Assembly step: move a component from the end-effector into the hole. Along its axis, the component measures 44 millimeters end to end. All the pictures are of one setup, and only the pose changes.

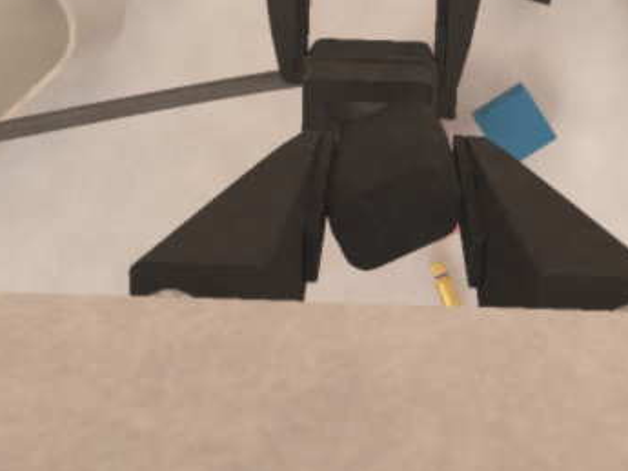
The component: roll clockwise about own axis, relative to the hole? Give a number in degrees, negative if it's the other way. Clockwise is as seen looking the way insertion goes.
-27.8

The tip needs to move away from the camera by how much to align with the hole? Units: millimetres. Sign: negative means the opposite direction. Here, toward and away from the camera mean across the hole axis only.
0.9

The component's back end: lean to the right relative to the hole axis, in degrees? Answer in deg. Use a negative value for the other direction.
0.0

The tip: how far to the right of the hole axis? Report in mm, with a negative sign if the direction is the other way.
4.5
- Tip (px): [392, 124]

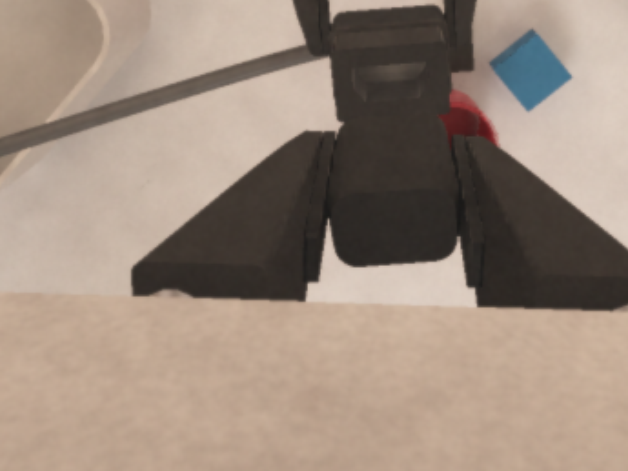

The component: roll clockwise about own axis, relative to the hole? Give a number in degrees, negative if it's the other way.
0.0

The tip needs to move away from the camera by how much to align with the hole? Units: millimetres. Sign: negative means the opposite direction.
0.0

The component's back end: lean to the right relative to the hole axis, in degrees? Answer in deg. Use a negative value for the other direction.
-0.1

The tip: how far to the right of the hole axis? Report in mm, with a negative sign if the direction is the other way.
0.1
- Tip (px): [392, 119]

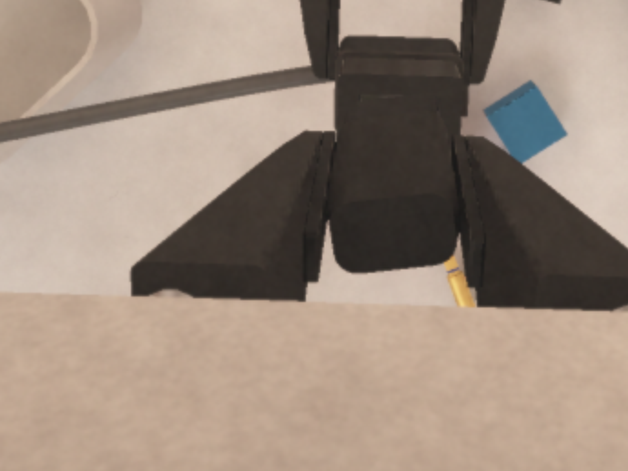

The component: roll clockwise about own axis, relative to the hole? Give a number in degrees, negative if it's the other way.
-9.1

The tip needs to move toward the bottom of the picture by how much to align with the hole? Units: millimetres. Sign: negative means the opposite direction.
2.7

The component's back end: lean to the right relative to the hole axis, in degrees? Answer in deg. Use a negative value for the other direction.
-0.4

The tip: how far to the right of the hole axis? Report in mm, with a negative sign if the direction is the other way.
-1.1
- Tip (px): [393, 116]

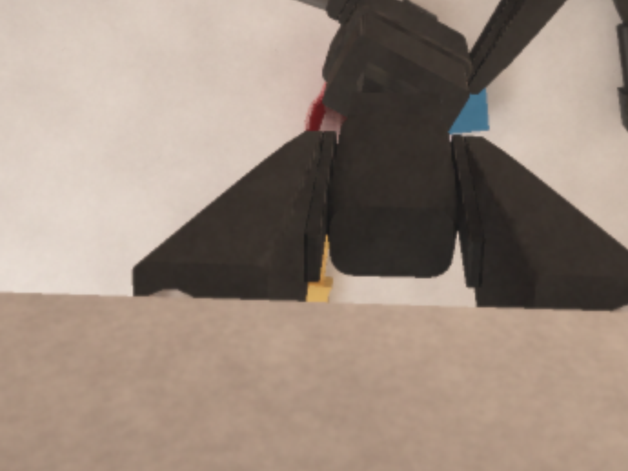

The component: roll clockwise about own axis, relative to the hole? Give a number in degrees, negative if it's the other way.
-27.9

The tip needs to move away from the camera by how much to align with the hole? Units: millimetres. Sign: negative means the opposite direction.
0.0

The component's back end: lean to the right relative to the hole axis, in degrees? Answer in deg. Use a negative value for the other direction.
0.4

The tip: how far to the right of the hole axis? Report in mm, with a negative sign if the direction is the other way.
0.0
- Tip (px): [395, 111]
